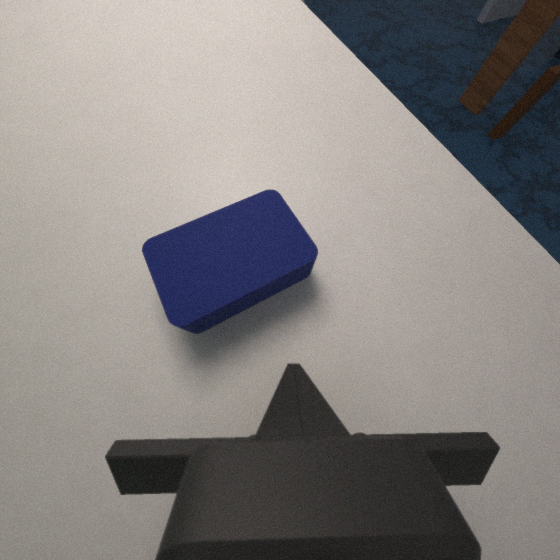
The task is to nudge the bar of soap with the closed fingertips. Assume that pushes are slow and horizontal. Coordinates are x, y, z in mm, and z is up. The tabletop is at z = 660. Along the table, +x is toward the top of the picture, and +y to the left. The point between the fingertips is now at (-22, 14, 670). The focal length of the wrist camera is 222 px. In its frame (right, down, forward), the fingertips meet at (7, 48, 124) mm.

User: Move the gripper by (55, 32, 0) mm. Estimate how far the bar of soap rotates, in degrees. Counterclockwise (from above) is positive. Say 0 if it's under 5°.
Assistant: 0
